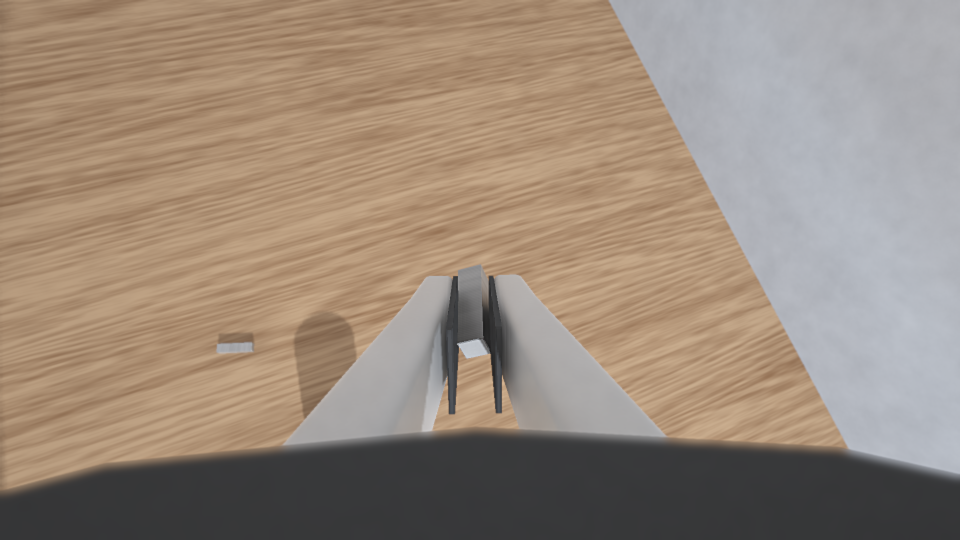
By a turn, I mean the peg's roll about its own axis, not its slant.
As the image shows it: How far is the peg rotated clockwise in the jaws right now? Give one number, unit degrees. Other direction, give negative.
-19
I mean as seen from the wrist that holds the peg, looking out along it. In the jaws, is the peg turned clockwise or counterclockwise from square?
counterclockwise
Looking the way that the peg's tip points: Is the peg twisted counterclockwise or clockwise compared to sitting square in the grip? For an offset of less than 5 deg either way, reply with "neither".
counterclockwise
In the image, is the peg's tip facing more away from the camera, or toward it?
away
